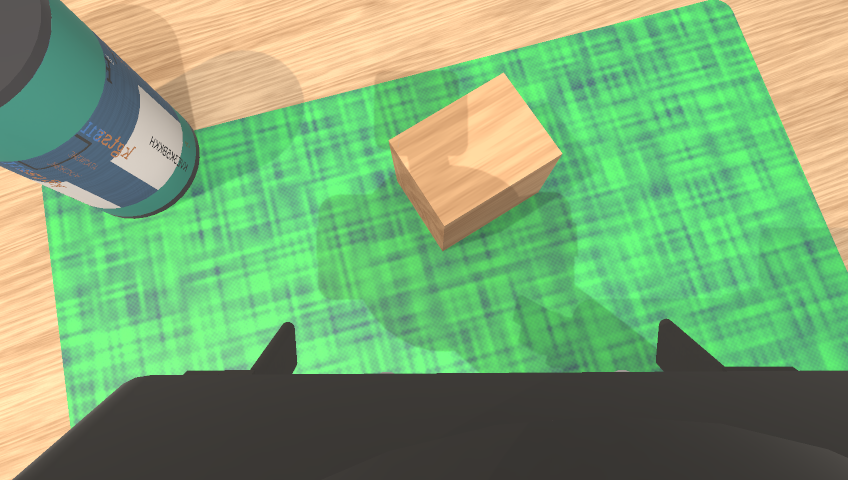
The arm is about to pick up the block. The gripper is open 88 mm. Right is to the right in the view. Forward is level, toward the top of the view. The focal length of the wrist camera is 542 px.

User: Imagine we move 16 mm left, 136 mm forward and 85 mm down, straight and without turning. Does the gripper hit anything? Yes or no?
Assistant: No

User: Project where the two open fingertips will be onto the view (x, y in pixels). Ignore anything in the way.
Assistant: [322, 42] and [516, 39]

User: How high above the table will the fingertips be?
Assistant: 56 mm

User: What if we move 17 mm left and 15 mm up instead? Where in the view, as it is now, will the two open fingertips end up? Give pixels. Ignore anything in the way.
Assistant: [203, 342] and [603, 339]

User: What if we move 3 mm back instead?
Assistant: [296, 357] and [657, 354]

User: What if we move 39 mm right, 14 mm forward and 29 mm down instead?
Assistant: [449, 297] and [743, 295]

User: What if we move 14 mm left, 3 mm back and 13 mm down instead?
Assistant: [257, 358] and [586, 355]
